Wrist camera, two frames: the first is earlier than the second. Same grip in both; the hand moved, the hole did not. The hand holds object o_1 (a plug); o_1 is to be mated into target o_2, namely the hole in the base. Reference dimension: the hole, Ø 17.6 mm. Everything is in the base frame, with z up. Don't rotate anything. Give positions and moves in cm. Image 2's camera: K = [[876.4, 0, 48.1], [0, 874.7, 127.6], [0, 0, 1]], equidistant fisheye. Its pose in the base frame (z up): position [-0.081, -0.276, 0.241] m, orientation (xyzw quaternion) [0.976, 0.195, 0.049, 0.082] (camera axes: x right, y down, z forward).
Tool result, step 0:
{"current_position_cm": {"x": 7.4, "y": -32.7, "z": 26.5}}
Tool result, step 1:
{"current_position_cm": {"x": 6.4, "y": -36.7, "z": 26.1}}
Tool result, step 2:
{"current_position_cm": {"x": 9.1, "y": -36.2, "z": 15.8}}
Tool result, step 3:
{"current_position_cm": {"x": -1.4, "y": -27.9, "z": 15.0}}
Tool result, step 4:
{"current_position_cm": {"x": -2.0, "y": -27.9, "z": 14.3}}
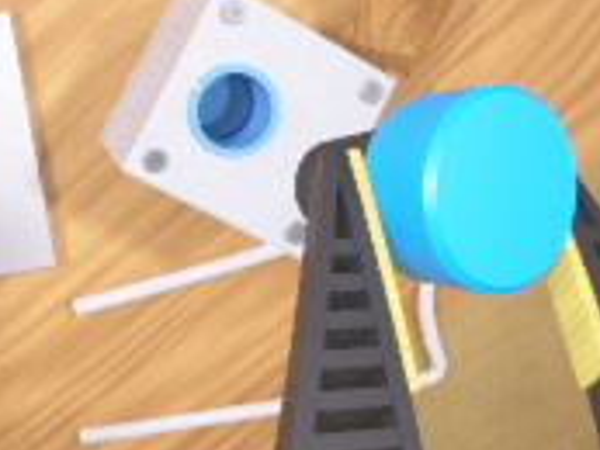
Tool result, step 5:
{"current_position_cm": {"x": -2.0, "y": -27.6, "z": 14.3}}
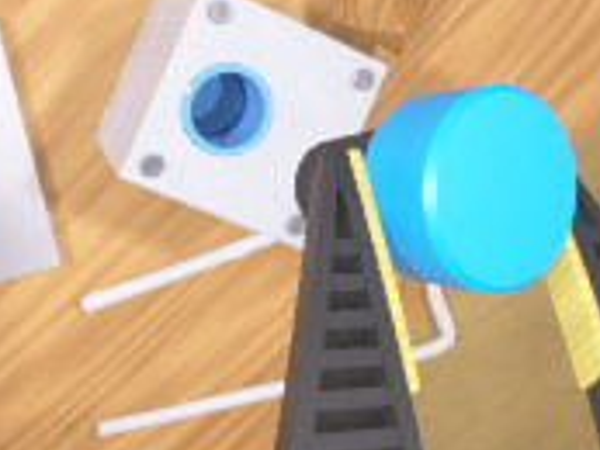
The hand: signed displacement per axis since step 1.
{"x": -8.4, "y": 9.1, "z": -11.8}
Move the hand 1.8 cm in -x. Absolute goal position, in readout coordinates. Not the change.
{"x": -3.8, "y": -27.6, "z": 14.3}
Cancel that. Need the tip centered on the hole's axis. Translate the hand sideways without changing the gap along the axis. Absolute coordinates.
{"x": -1.9, "y": -27.5, "z": 14.3}
